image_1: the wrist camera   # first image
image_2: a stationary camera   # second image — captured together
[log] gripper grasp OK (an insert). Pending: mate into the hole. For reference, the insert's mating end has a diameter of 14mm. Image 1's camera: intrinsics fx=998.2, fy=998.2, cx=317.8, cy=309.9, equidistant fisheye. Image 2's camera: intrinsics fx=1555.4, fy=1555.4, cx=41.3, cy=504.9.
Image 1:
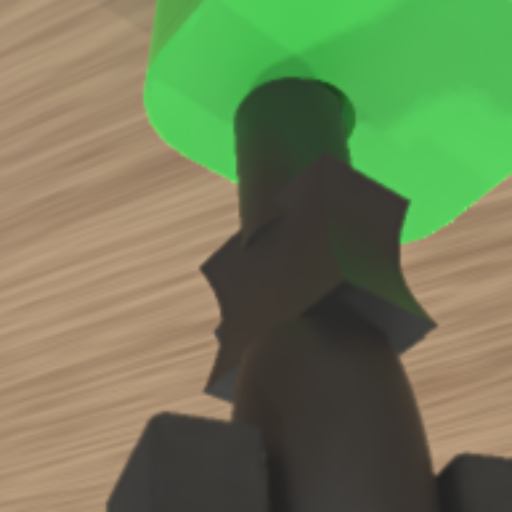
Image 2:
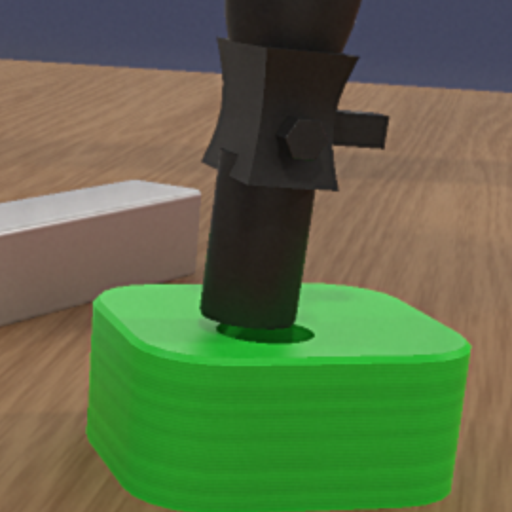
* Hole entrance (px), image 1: (301, 121)
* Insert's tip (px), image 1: (288, 117)
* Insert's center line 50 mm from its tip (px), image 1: (329, 463)
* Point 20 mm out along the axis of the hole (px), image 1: (306, 231)
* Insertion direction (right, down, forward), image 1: [-0.04, -0.77, 0.63]
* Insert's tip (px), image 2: (246, 318)
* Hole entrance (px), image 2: (265, 331)
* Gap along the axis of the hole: 1.8 mm
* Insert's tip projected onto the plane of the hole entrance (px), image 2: (245, 330)
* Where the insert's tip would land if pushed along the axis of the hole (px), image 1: (287, 108)
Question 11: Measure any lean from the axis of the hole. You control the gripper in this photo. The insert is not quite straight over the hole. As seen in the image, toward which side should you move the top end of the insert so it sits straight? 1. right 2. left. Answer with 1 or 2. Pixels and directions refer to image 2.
2
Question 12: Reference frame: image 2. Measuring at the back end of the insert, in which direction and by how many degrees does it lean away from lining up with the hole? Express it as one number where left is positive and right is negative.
-3°
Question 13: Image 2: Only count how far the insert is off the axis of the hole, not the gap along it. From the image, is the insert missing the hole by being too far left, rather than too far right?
Yes
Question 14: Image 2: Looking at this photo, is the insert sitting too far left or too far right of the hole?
It's sitting too far left.
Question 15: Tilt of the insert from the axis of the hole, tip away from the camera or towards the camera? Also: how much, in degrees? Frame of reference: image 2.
Towards, 2°
